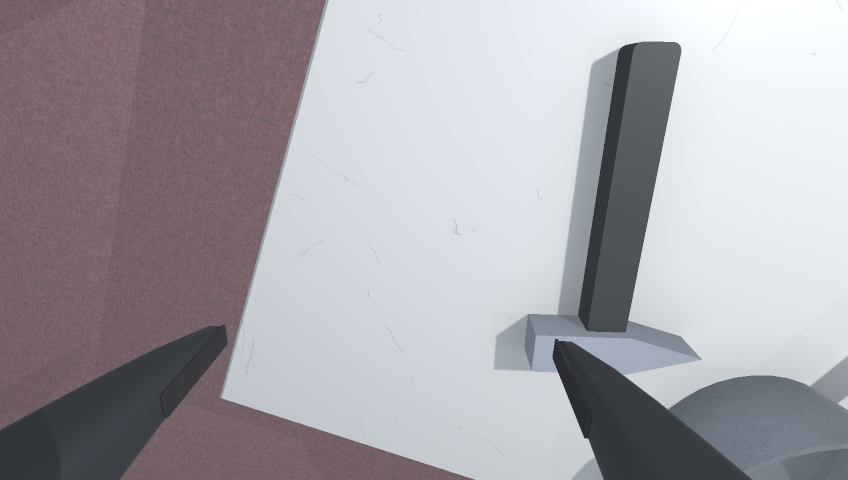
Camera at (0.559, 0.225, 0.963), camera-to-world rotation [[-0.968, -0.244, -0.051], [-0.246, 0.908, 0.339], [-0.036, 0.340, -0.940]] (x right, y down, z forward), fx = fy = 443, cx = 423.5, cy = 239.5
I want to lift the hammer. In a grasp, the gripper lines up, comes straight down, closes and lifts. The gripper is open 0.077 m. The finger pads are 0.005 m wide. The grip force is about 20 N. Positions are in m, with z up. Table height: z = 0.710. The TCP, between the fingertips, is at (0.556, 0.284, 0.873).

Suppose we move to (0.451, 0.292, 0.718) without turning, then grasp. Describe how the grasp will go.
It swings in the fingers, since they grip too far from its center of mass.

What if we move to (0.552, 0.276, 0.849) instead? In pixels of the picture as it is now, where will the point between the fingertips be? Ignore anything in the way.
(416, 273)

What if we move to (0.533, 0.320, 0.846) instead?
(442, 402)

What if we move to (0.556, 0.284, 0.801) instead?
(409, 238)

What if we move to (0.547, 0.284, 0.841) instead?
(427, 288)

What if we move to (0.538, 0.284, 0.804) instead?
(454, 251)

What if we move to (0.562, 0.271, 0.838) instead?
(391, 235)
